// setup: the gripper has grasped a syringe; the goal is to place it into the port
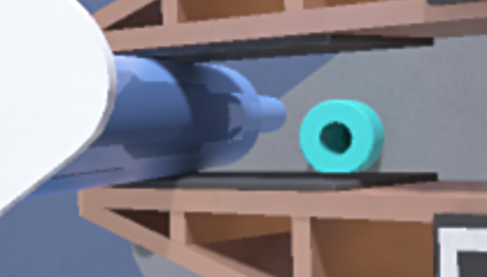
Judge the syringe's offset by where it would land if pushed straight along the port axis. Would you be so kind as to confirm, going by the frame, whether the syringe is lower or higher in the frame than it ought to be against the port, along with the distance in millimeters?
Higher, 4.7 mm
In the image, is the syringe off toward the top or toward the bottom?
Top
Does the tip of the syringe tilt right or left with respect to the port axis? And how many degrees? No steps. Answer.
0 deg
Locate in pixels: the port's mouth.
(335, 138)
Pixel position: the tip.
(269, 114)
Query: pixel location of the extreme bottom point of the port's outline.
(335, 155)
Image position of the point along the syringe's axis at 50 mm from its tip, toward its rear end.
(129, 119)
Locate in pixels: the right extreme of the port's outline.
(352, 138)
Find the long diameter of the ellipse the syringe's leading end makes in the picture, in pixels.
35 px
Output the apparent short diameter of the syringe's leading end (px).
34 px
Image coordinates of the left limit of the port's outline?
(319, 138)
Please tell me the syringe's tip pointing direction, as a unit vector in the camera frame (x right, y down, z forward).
[0.23, -0.04, 0.97]
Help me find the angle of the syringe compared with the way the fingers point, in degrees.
63 deg
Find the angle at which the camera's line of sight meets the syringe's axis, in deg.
15 deg
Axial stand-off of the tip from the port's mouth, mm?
Unclear when looking along the axis: roughly 59 to 83 mm. A look from the side would help.
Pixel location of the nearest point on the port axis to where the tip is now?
(237, 151)
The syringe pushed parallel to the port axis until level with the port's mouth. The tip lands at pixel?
(359, 111)
